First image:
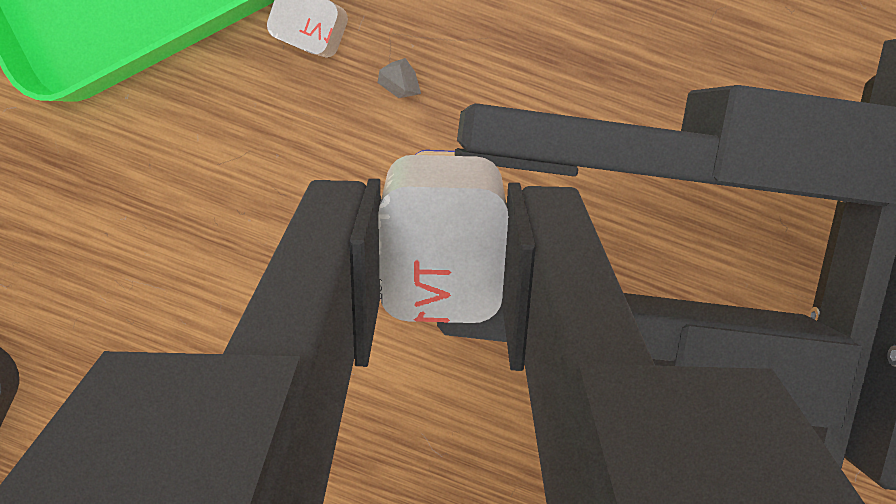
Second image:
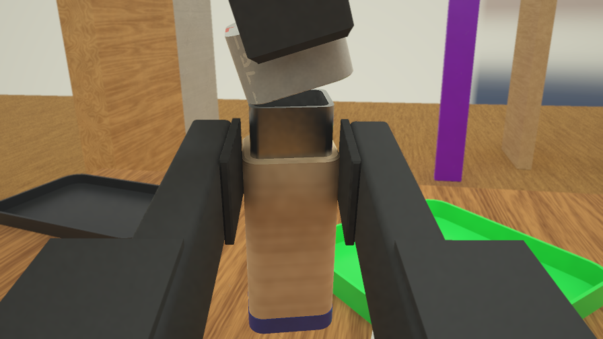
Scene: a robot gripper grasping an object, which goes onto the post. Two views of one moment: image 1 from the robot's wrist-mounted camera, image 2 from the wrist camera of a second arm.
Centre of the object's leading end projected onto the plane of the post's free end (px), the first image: [443, 216]

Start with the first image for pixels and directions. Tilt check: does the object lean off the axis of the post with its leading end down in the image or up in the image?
Up

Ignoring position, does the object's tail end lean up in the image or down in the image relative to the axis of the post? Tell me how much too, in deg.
16° down

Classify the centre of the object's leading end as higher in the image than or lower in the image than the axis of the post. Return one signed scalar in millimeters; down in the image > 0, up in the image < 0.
-2.1

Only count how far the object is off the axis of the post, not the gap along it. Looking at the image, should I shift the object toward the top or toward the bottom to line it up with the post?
Shift it toward the bottom of the image.
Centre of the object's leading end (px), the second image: [297, 80]
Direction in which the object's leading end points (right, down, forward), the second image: [0.27, 0.86, 0.44]
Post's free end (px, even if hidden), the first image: [443, 226]
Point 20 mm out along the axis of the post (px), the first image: [442, 242]
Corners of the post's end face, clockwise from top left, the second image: [247, 89], [325, 88], [335, 106], [248, 108]
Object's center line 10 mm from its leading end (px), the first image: [442, 241]
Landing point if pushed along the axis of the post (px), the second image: [297, 97]
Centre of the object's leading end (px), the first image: [443, 219]
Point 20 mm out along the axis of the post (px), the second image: [289, 19]
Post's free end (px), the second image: [289, 97]
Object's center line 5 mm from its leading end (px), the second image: [292, 62]
